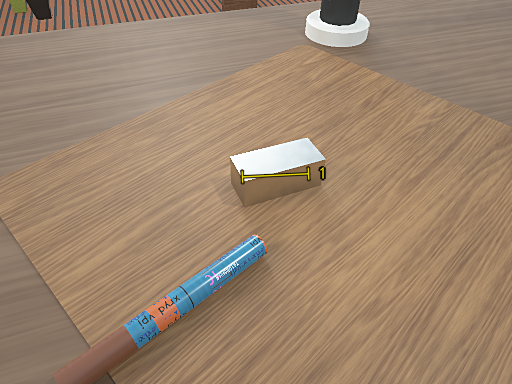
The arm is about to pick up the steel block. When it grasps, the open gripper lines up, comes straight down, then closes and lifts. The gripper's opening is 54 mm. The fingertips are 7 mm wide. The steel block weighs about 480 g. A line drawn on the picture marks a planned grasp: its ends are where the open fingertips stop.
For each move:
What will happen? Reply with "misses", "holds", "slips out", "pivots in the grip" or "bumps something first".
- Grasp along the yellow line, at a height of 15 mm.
bumps something first
